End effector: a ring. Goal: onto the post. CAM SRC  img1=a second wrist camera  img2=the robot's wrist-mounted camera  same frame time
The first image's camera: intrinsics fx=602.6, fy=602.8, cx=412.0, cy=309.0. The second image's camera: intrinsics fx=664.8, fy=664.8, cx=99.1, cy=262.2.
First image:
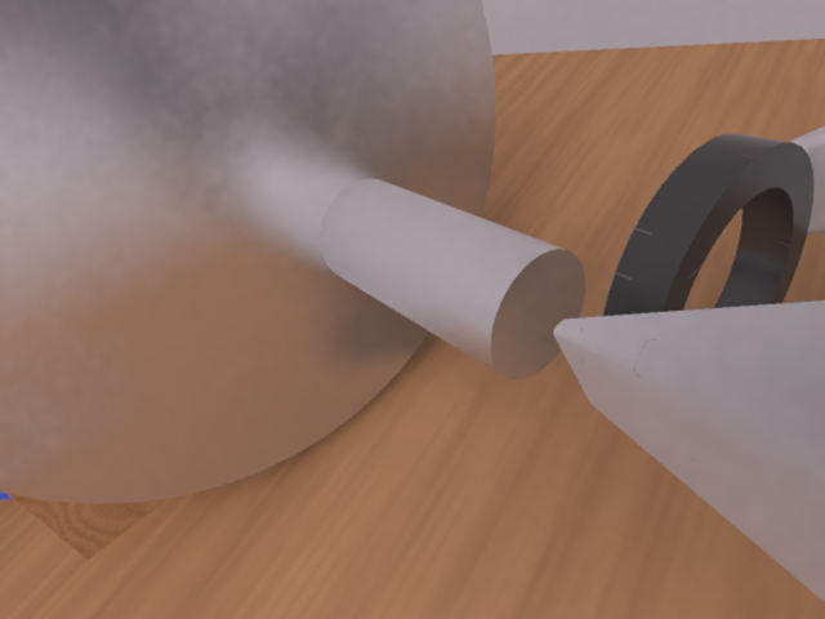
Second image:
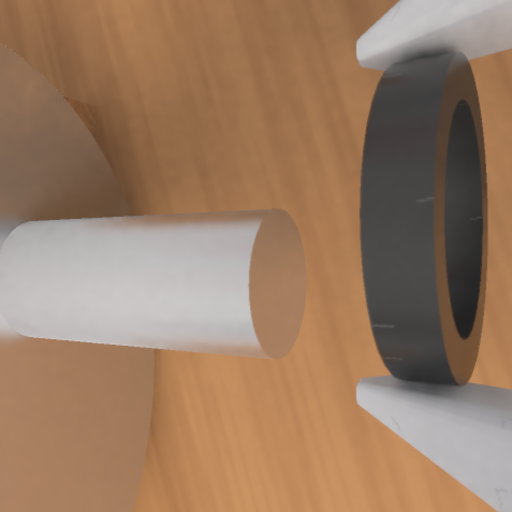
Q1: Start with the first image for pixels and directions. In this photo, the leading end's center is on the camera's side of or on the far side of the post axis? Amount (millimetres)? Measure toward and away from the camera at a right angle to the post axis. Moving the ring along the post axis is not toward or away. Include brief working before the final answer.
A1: The first image: leading end at (686, 277), post at (540, 316)
The second image: leading end at (403, 222), post at (280, 283)
Let g be the gap along the axis, d the offset away from the first image's camera, and s the offset downward in the first image
s ≈ -13.7 mm
In the first image it looks 15.1 mm out along the axis: 0.84 g + 0.54 d + 0.04 s = 15.1
In the second image it looks -7.9 mm across the axis (down is positive): -0.69 d + 0.72 s = -7.9
Solving: g = 20.5 mm, d = -2.8 mm
So: Camera's side, 2.8 mm
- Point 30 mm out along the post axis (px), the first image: (715, 401)
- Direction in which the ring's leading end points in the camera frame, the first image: [-0.63, -0.37, 0.69]
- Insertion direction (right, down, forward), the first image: [-0.63, -0.37, 0.69]
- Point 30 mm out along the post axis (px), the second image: (503, 288)
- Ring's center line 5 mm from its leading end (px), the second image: (448, 221)
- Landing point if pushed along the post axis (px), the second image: (250, 227)
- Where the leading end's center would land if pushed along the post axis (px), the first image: (566, 235)
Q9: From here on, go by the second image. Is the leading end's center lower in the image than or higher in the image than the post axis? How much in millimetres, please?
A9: Higher, 8.4 mm
